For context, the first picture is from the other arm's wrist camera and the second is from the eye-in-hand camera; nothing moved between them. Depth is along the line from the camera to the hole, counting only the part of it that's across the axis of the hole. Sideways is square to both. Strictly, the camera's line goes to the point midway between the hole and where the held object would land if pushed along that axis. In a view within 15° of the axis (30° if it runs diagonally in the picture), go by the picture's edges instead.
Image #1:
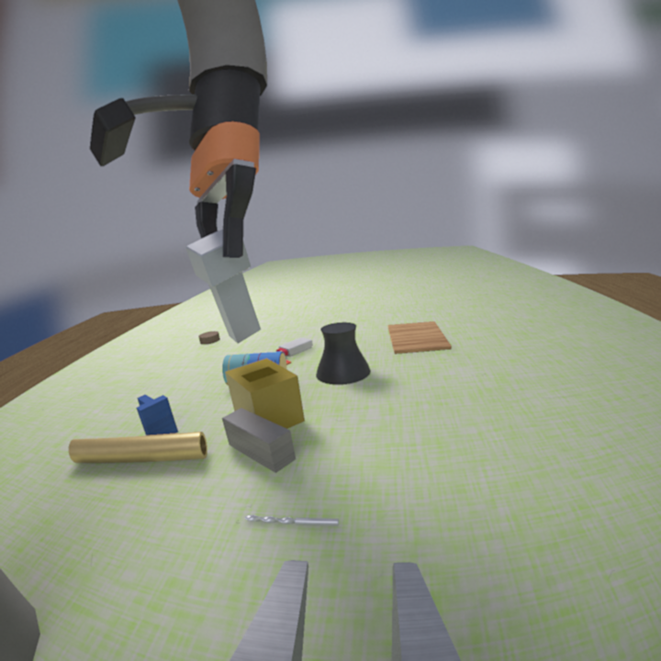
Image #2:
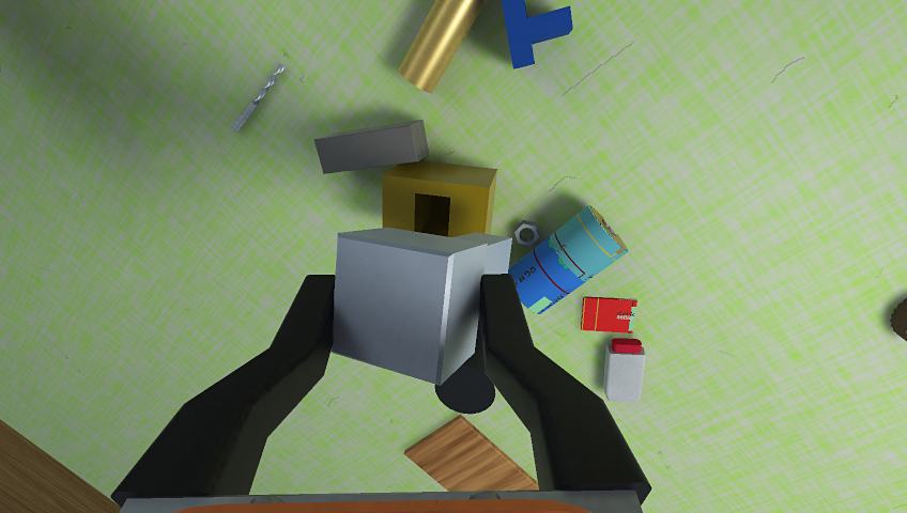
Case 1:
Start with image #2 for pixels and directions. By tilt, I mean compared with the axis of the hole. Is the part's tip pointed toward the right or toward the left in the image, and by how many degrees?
Toward the right, 18°
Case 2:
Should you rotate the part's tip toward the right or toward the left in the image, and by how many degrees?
Toward the left, 18°
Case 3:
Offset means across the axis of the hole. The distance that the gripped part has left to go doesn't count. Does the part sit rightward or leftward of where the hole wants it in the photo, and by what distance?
Rightward, 35 mm
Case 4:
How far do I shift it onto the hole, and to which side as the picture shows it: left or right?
35 mm to the left
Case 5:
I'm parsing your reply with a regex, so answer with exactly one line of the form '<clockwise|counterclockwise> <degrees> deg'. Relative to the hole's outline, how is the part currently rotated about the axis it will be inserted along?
counterclockwise 2 deg
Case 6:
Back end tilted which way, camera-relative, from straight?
Toward the camera.
